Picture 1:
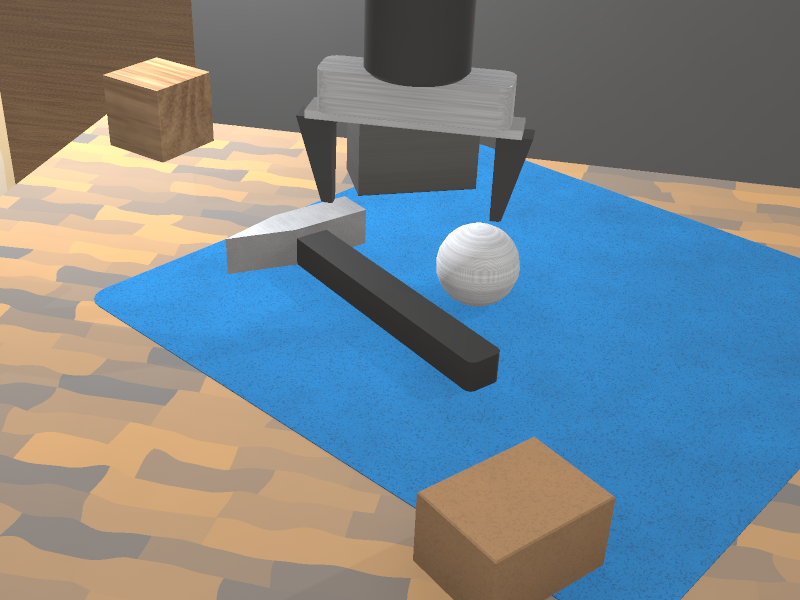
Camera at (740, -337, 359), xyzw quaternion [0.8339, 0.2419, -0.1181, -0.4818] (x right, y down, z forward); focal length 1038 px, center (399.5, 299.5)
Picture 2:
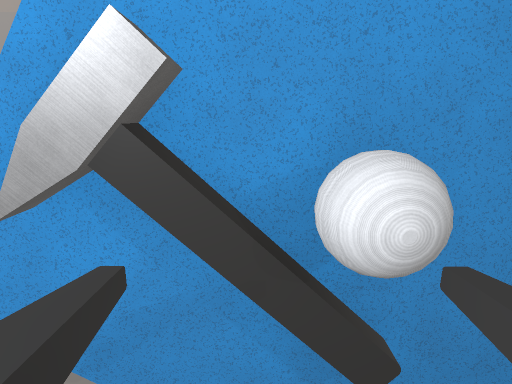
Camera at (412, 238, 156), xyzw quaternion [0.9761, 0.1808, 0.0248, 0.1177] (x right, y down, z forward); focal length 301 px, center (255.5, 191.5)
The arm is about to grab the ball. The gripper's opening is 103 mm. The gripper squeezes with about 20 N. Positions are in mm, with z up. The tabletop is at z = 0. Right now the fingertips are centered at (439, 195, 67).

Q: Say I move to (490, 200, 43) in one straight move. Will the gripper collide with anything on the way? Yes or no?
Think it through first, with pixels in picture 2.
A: Path of the gripper's tip: (284, 276) to (396, 275)
Height above the table: 67 mm to 43 mm
Nothing is in the way.
Answer: No
